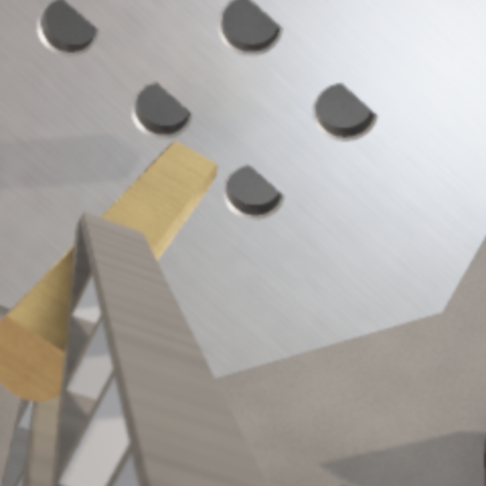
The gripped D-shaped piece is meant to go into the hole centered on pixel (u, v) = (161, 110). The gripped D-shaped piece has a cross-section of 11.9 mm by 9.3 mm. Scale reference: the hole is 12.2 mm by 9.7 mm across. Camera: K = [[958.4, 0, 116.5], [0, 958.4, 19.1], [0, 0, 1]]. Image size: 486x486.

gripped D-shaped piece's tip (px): (189, 165)
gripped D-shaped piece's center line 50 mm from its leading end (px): (110, 259)
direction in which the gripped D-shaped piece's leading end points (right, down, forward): [0.32, -0.15, 0.94]
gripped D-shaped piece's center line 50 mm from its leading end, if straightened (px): (160, 311)
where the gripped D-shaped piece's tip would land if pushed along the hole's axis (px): (194, 140)

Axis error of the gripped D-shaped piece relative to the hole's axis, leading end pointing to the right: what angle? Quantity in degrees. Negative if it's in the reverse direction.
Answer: +10.9

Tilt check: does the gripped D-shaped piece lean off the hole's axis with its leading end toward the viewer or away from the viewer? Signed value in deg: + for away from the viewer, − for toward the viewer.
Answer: +7.0

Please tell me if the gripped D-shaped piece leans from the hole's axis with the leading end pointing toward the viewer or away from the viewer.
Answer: away

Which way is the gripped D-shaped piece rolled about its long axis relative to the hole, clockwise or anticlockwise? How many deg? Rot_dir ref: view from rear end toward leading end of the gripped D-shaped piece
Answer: anticlockwise, 18.5 degrees

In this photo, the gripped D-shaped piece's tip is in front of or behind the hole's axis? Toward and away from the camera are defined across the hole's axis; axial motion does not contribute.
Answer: behind

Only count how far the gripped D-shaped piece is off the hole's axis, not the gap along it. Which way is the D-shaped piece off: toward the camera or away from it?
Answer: Away from the camera, 5 mm.
